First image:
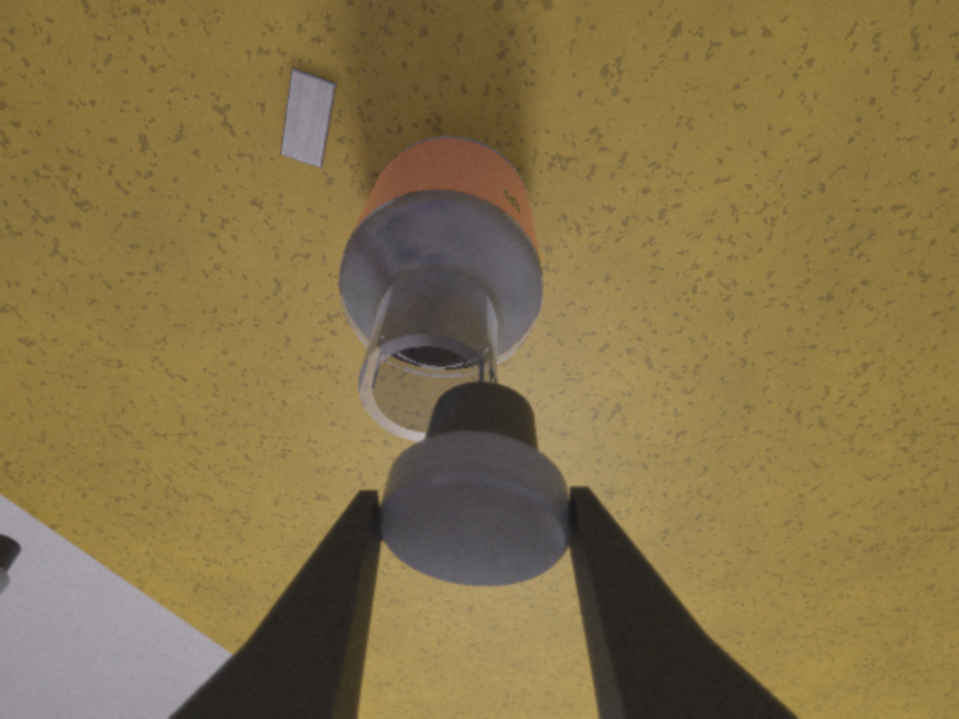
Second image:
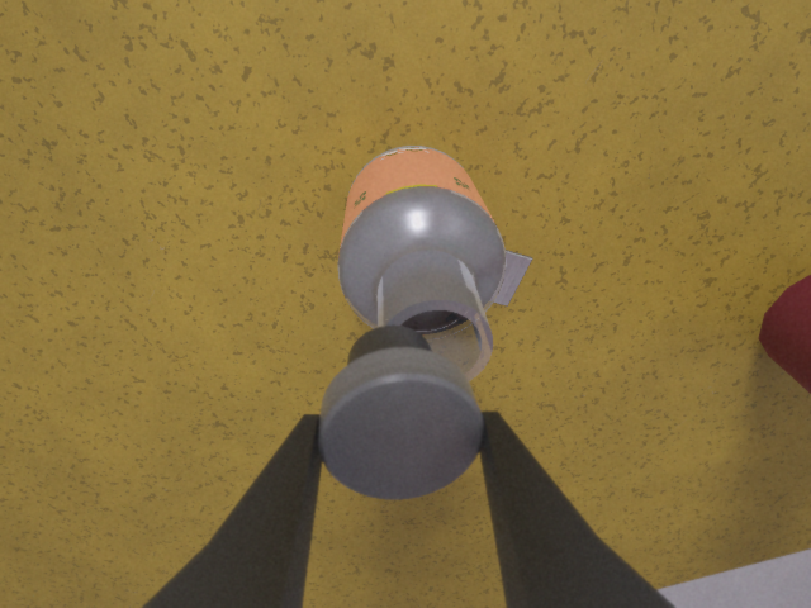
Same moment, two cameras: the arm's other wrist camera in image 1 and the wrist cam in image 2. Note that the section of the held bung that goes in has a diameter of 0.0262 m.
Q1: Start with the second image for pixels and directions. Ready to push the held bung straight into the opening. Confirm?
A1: Not yet. Tilt the held bung's tail end 4° left and 4° farther from the camera, pivoting on its leading end. Move the held bung 0.0132 m right and 0.0030 m farther from the camera. Then slide it straight in.
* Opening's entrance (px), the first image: (428, 392)
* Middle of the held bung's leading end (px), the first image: (483, 419)
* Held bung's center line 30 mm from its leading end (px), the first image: (472, 532)
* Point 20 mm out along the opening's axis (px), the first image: (420, 452)
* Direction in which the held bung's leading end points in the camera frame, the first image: [0.09, -0.64, 0.76]
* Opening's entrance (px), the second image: (435, 348)
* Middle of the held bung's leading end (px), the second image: (390, 361)
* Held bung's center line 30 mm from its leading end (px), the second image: (402, 439)
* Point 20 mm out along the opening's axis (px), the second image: (443, 396)
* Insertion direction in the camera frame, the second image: [-0.03, -0.53, 0.85]
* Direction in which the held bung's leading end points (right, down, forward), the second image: [-0.10, -0.46, 0.88]
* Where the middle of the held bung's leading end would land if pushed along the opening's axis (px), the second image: (389, 345)
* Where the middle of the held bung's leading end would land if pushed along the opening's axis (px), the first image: (483, 398)
